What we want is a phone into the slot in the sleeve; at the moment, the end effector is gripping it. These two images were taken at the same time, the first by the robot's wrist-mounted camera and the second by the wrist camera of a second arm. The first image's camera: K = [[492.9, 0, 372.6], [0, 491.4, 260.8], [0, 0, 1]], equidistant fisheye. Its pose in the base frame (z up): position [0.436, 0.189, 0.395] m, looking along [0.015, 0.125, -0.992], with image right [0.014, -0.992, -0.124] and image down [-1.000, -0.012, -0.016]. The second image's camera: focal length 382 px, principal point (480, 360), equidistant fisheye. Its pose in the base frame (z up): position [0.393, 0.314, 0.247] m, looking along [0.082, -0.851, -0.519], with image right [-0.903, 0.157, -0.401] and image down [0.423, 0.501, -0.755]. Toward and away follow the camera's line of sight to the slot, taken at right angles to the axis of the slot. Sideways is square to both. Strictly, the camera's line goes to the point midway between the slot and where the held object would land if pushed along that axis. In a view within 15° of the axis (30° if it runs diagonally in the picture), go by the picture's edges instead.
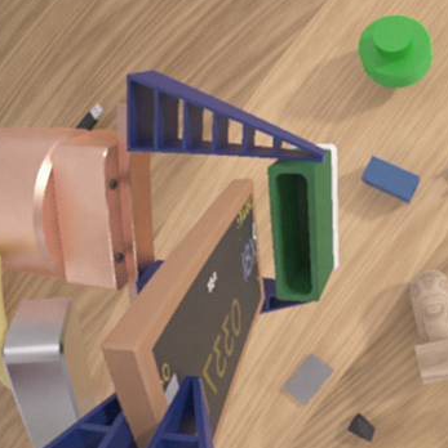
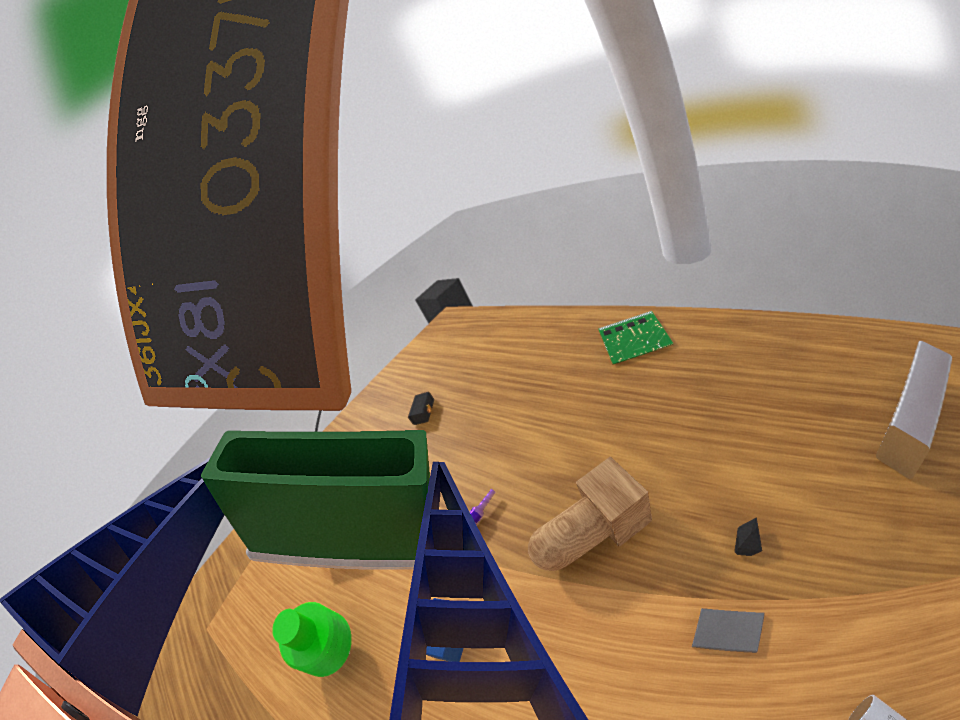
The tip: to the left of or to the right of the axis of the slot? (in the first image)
left
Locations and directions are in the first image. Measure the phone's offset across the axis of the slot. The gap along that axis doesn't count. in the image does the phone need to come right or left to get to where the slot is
right
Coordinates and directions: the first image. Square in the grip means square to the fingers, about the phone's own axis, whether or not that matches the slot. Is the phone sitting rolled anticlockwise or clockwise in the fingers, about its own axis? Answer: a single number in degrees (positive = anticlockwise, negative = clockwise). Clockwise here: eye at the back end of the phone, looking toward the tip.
0
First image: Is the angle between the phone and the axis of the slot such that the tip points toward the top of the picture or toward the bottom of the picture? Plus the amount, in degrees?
up, 1°
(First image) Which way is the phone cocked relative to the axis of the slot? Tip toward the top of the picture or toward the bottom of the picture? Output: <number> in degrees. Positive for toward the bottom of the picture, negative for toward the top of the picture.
-1
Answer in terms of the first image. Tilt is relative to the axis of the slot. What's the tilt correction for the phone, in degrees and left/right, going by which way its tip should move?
8° right
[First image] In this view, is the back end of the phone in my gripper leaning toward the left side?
No
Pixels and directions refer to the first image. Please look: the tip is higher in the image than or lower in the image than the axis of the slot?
higher
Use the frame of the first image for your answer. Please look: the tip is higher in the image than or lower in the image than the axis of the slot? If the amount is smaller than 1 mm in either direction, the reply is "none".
higher
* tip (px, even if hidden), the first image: (248, 241)
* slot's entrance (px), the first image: (293, 237)
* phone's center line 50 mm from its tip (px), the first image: (211, 314)
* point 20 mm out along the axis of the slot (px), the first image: (279, 256)
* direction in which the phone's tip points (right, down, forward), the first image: [-0.02, -0.43, 0.90]
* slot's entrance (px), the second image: (309, 456)
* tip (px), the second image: (237, 401)
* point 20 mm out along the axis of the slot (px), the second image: (288, 391)
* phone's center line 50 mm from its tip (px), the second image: (207, 139)
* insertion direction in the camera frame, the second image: [-0.02, 0.86, 0.50]
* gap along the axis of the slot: 24.5 mm
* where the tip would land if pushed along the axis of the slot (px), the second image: (272, 485)
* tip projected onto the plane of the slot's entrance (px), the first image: (269, 219)
